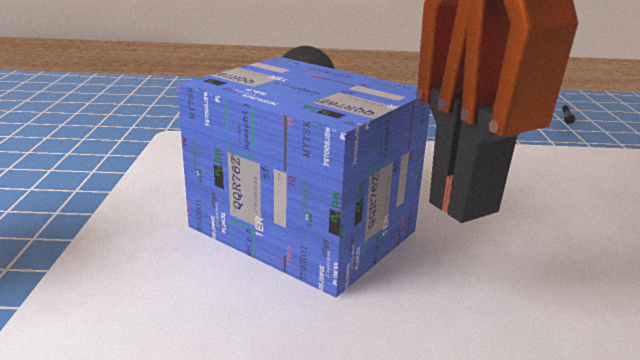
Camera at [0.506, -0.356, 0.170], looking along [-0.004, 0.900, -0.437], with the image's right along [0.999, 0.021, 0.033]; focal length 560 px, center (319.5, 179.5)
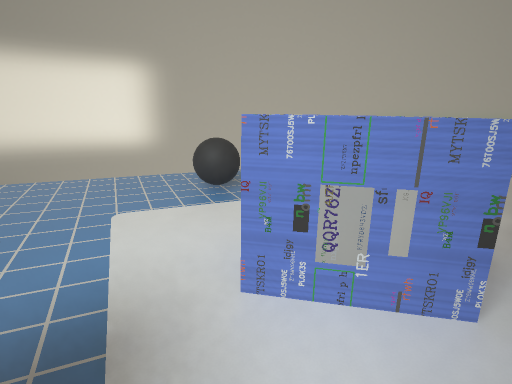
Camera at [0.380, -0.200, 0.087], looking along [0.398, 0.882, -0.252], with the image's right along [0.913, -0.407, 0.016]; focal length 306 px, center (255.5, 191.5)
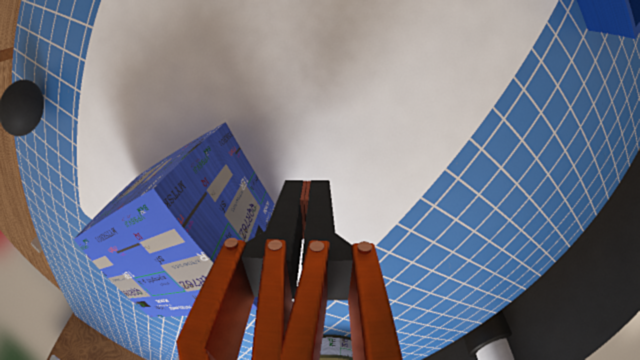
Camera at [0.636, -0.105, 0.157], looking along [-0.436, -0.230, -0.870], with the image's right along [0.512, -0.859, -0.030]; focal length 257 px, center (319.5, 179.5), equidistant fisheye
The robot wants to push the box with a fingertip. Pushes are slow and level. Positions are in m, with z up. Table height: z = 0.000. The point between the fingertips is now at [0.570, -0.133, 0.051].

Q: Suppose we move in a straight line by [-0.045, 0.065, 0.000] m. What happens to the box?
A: It slides, and turns counterclockwise by about 20° (seen from above).

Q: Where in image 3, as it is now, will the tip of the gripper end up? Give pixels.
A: [174, 203]

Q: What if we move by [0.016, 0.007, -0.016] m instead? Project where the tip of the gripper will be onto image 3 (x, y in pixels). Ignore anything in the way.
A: [314, 154]

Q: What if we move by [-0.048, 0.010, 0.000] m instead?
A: [254, 248]
